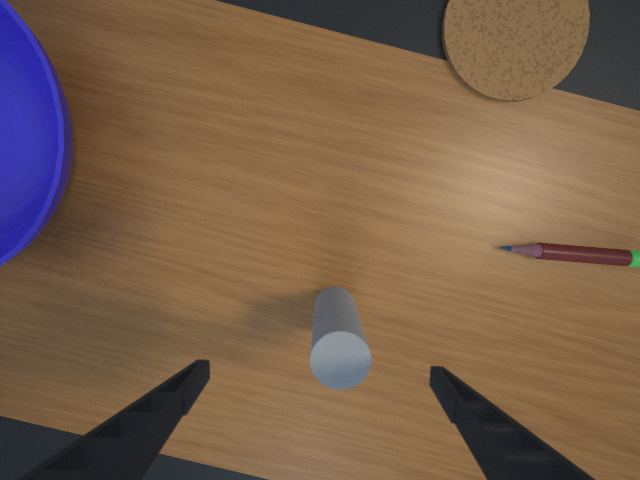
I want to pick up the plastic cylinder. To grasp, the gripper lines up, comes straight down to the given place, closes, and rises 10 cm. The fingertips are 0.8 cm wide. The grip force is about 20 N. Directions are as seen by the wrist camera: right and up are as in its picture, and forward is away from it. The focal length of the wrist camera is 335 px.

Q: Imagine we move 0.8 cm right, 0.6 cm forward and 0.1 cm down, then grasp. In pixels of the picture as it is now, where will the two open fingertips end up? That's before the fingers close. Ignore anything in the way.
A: (233, 367) and (444, 373)

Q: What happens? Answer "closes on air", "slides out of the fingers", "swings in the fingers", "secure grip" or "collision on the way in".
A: closes on air
